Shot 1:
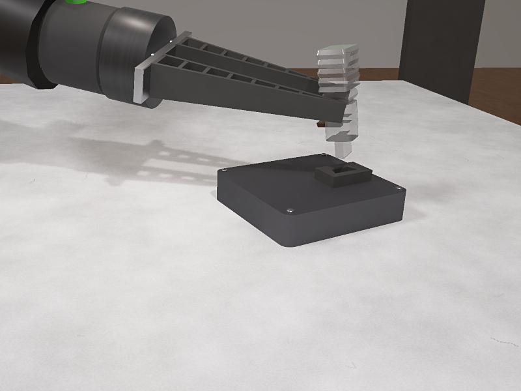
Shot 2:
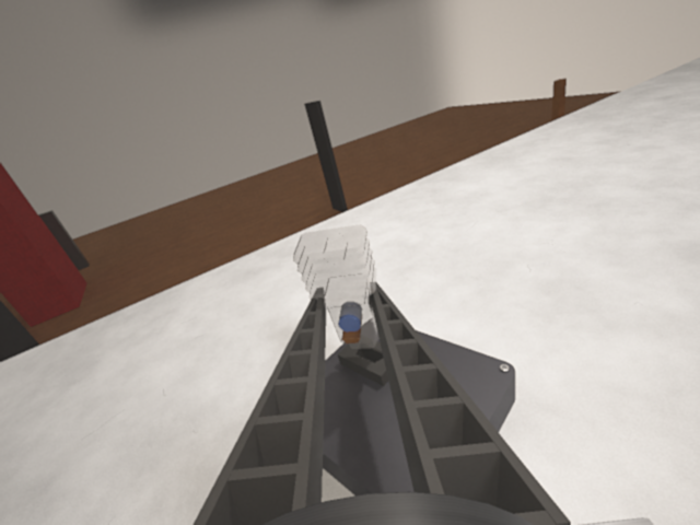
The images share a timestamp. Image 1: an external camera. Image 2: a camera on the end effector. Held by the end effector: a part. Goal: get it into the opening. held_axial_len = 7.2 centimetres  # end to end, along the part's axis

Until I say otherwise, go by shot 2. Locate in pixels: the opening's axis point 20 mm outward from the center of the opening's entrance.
(361, 326)
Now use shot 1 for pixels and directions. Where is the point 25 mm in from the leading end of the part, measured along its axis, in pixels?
(341, 119)
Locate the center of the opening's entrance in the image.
(343, 168)
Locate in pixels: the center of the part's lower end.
(343, 155)
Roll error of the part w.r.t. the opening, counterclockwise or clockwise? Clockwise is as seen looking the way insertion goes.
Counterclockwise
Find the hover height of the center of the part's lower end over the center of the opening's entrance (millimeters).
9.0
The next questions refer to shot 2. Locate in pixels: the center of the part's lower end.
(363, 343)
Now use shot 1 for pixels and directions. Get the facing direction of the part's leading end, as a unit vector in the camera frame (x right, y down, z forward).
[0.09, 0.94, 0.32]
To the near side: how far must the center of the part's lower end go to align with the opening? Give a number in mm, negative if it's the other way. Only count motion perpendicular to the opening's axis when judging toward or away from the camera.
+1.7
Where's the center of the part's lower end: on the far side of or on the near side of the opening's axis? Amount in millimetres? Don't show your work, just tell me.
1.7 mm to the far side
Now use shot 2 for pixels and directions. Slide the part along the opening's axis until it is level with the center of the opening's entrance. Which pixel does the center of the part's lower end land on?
(366, 355)
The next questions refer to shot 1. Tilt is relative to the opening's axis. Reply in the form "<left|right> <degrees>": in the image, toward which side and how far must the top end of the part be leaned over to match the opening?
right 8
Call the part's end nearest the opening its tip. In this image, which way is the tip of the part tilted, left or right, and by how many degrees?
Right, 8 degrees
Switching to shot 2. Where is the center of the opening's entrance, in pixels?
(369, 353)
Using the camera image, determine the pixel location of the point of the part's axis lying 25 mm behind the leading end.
(353, 313)
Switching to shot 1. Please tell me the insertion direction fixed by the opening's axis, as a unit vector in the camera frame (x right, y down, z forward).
[-0.04, 0.93, 0.36]
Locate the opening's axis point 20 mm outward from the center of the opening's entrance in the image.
(346, 140)
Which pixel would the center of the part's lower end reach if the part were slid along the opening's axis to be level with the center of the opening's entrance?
(341, 168)
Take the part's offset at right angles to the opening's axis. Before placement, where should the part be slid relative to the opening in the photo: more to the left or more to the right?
It should be slid more to the right.
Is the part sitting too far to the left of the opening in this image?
Yes
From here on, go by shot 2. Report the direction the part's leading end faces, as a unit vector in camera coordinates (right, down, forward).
[0.23, 0.77, 0.59]
